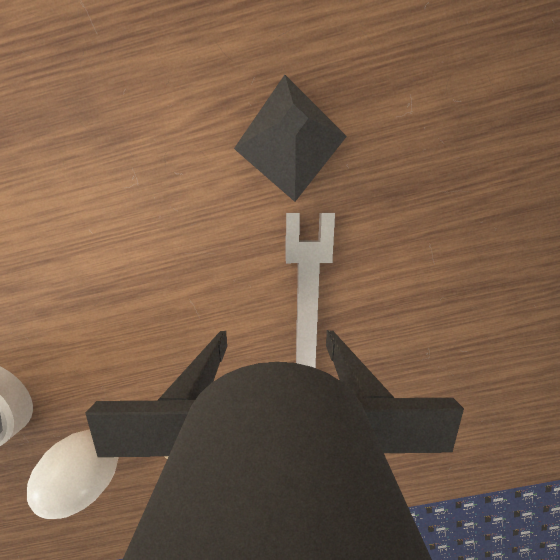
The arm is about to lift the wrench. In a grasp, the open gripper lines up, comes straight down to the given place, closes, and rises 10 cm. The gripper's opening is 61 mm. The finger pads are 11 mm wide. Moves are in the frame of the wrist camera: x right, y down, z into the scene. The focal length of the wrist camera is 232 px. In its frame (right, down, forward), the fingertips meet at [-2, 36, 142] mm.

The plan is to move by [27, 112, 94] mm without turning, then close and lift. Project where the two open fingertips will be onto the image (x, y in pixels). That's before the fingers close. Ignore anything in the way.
[274, 425] and [334, 424]

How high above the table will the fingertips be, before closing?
3 mm

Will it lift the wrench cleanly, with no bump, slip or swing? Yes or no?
No

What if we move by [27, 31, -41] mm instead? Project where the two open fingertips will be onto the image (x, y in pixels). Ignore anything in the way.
[266, 432] and [404, 430]

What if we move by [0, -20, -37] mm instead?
[208, 315] and [342, 314]

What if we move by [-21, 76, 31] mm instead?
[208, 430] and [289, 429]

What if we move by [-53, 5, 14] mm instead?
[152, 340] and [243, 339]

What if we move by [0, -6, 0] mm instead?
[226, 328] and [326, 327]

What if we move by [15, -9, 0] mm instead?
[251, 323] and [350, 322]

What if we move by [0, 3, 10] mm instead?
[230, 339] and [323, 339]

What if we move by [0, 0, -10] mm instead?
[223, 342] and [329, 342]
